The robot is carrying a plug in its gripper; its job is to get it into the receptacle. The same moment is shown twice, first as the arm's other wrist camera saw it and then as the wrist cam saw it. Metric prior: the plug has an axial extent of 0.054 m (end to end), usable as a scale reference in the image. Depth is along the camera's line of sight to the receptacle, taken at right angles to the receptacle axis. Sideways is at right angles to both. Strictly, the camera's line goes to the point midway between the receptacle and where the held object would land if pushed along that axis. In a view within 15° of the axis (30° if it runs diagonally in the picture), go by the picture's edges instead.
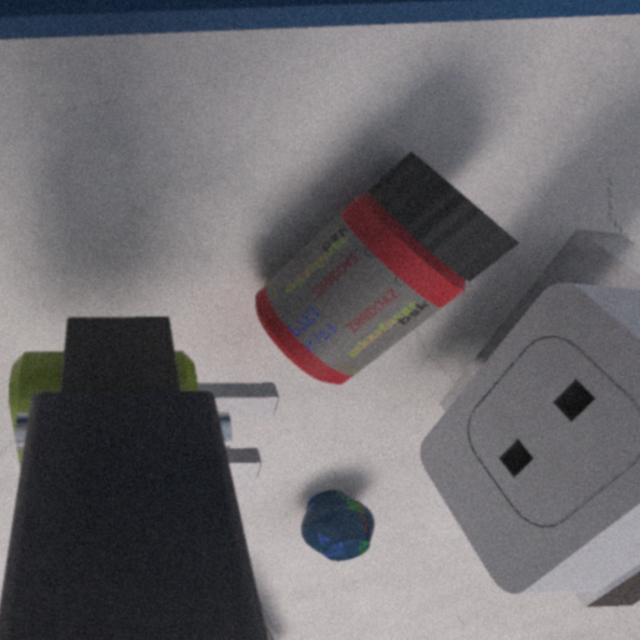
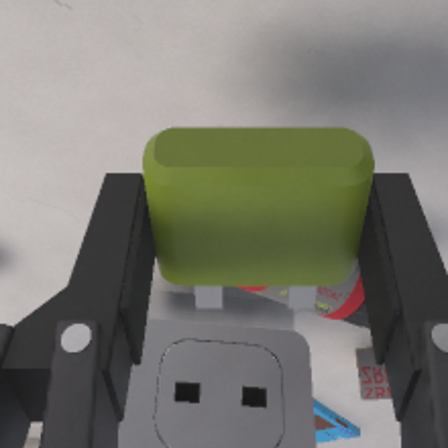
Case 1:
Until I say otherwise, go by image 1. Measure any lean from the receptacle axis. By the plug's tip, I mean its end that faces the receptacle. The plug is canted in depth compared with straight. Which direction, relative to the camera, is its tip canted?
Toward the camera
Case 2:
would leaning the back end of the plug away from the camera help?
no
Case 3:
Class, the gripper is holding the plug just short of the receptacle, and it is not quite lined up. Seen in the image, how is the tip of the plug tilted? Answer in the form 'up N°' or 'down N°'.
up 2°
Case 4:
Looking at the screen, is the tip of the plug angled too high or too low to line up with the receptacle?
Too high
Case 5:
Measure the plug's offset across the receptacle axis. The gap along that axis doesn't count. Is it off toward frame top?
No
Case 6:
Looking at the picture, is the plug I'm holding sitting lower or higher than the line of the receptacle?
lower
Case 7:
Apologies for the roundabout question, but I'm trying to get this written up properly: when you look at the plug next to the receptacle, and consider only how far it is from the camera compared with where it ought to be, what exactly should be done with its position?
Move it closer to the camera
